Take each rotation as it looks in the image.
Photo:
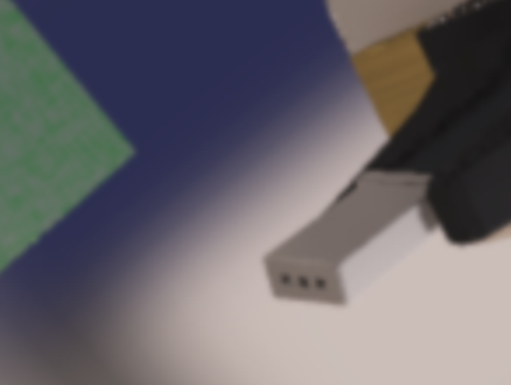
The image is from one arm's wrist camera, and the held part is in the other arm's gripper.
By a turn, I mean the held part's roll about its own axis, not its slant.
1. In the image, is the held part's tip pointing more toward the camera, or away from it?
Toward

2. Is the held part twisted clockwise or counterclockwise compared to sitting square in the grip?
Clockwise

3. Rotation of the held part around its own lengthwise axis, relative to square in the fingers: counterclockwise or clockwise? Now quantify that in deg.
18 degrees clockwise
